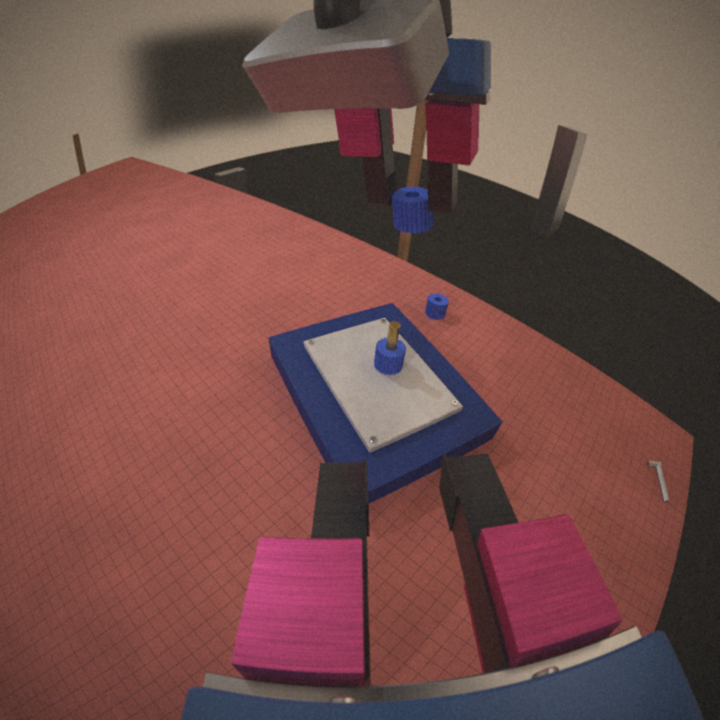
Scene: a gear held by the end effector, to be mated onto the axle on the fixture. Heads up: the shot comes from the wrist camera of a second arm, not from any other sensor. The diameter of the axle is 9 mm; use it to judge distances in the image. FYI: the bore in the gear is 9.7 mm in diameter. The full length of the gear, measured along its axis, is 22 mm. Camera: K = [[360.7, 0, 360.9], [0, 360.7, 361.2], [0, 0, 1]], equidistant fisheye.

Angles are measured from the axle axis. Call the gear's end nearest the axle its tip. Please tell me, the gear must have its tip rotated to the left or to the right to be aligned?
To the left.
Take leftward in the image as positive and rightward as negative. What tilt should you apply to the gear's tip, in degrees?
9°
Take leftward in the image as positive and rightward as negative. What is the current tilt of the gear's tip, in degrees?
-9°
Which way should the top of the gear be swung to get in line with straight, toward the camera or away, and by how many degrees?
Away from the camera, 7°
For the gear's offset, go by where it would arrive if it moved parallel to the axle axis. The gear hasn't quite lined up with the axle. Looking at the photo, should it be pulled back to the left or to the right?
It should be pulled back to the left.
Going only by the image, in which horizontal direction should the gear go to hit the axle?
Leftward
